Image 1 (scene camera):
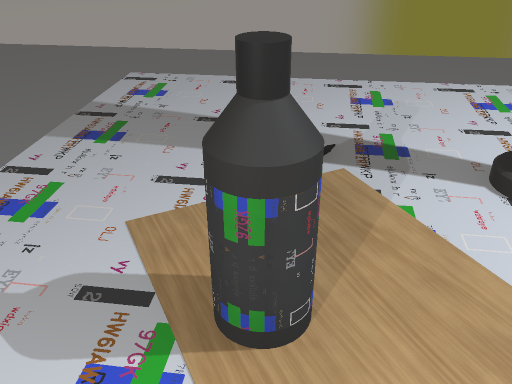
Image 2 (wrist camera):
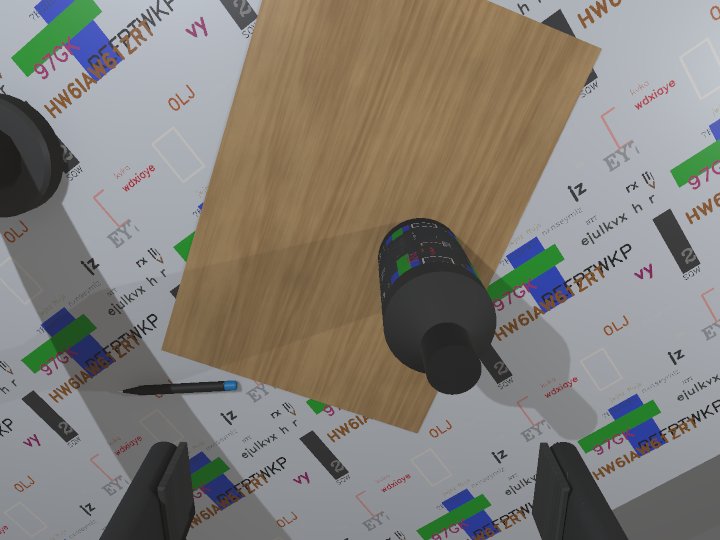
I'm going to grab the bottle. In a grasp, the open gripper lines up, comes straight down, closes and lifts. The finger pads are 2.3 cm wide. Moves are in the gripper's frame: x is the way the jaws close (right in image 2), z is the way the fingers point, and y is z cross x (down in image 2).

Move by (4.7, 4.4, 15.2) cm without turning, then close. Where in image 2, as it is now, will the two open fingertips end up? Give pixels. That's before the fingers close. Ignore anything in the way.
(367, 356) and (535, 356)

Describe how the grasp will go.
It's held firmly, and lifts cleanly.

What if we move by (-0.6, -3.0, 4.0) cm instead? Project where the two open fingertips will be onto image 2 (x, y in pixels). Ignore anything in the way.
(199, 311) and (489, 311)

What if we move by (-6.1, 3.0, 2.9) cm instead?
(39, 494) and (313, 494)
